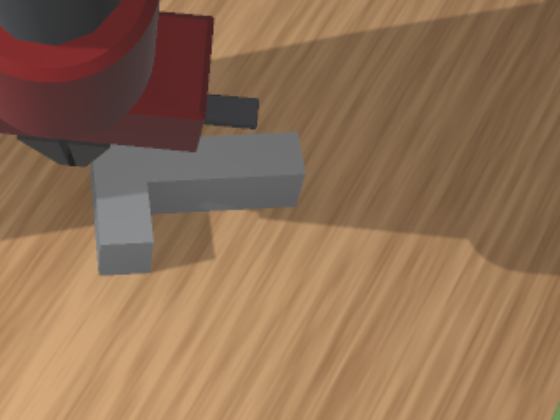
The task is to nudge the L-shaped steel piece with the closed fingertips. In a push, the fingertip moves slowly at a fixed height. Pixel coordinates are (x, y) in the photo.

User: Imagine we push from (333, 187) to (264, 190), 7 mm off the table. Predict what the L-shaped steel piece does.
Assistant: It slides along with almost no turn.
